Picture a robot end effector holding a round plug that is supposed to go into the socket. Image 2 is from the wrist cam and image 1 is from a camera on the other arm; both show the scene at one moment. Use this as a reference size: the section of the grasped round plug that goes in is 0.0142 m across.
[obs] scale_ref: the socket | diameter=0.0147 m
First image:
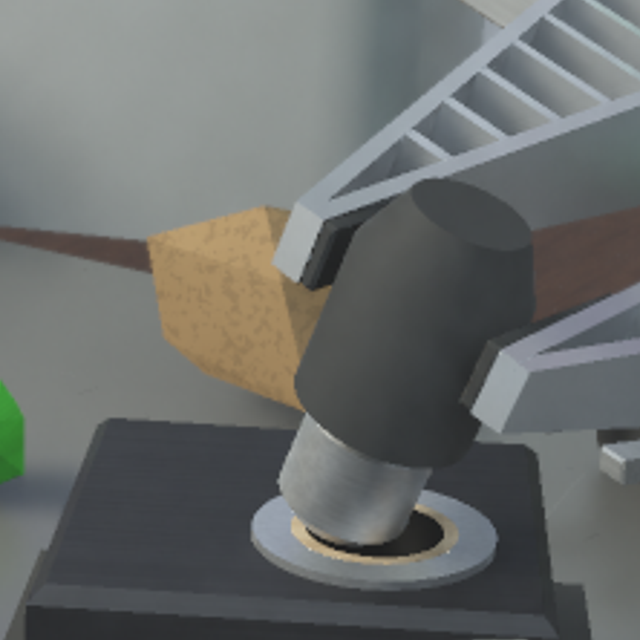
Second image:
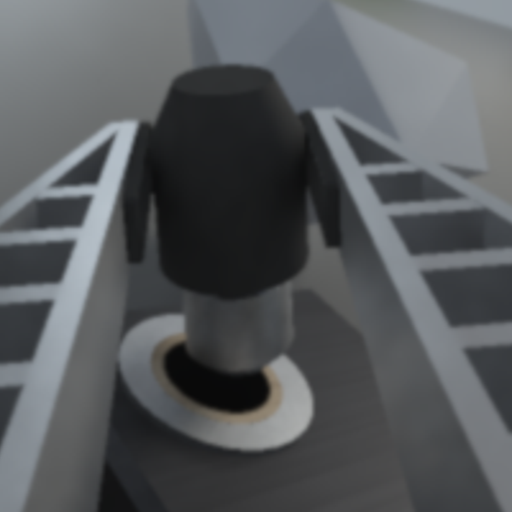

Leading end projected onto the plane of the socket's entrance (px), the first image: x=334, y=532
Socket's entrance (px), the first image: x=375, y=529

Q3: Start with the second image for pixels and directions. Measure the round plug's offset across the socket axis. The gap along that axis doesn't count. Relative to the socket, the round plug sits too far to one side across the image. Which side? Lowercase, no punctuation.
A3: right

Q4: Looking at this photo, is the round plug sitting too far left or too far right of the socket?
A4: It's sitting too far right.
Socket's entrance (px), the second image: x=217, y=374
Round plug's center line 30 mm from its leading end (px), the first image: x=441, y=280
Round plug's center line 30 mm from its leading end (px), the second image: x=227, y=138
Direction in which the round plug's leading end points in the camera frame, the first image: [-0.37, 0.79, 0.49]

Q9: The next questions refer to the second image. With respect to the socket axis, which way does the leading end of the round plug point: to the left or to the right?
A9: Right
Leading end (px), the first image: x=335, y=515
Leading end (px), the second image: x=240, y=350
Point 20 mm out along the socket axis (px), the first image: x=386, y=350
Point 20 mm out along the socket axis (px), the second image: x=264, y=236
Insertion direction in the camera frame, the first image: [-0.07, 0.94, 0.35]

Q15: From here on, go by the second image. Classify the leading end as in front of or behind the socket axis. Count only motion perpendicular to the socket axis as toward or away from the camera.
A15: Behind

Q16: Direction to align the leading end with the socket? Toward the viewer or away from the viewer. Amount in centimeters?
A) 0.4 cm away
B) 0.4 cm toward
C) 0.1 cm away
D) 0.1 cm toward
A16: B

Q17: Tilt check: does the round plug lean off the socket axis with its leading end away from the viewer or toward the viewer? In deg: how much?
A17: Away, 6.0°

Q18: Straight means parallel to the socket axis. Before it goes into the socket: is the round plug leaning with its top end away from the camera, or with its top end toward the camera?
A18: toward
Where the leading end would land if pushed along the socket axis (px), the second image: x=235, y=363

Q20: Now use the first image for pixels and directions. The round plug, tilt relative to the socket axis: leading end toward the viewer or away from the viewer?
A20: Away

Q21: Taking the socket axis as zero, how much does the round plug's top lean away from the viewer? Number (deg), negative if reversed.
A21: -11.2
